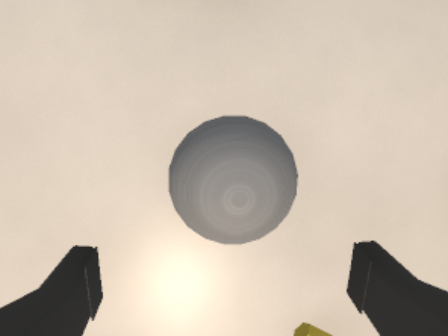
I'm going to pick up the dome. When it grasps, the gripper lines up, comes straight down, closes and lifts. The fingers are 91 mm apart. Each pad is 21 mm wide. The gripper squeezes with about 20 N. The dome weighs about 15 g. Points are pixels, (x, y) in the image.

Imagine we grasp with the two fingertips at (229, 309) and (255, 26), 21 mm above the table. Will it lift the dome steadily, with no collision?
No.
